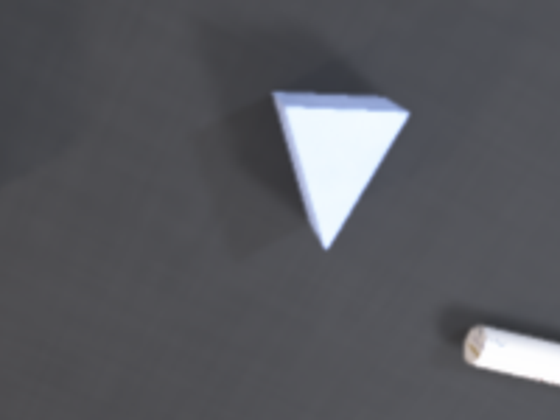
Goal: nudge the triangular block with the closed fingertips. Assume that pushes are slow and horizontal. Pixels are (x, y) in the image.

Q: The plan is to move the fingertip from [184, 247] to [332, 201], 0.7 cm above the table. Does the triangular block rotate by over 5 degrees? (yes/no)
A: yes
